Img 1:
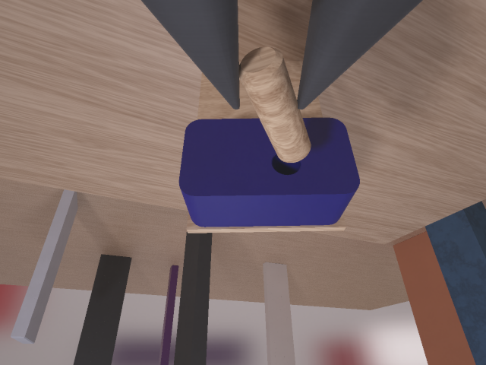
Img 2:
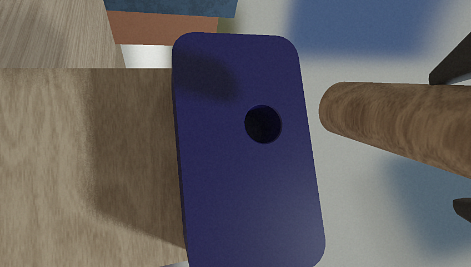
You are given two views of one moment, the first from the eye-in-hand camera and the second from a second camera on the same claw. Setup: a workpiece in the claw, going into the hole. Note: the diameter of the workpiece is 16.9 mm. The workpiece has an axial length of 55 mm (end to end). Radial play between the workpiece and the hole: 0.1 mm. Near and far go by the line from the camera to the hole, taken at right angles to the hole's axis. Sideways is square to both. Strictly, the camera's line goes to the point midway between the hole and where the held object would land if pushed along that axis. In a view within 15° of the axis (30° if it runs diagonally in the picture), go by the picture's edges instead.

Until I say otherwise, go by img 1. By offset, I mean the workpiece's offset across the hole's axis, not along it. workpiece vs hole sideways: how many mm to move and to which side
2.9 mm, left

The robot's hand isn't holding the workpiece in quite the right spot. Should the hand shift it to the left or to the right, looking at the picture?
It should shift it to the left.

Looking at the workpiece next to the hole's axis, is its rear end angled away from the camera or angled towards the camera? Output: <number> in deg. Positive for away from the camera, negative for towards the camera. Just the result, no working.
-5

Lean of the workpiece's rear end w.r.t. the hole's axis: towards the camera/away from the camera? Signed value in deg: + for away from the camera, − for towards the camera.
-5

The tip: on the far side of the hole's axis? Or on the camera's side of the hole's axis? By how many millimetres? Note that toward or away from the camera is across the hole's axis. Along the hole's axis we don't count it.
camera's side, 14.1 mm

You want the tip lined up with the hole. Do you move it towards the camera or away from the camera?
away

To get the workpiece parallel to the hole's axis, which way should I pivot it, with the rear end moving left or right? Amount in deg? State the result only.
right, 20°

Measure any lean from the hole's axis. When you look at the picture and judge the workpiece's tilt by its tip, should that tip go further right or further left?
The tip should go further left.
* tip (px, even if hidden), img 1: (294, 150)
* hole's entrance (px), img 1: (286, 162)
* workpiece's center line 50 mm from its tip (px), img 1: (262, 70)
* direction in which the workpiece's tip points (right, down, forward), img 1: [0.36, 0.50, 0.79]
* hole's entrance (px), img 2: (263, 123)
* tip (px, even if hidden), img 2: (336, 107)
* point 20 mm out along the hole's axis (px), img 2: (284, 113)
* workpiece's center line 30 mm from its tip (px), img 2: (431, 124)
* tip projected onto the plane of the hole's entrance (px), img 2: (292, 123)
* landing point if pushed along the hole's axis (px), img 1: (287, 182)

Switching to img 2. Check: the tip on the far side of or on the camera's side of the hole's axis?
far side

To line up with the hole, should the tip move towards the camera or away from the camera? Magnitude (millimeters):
towards, 13.6 mm
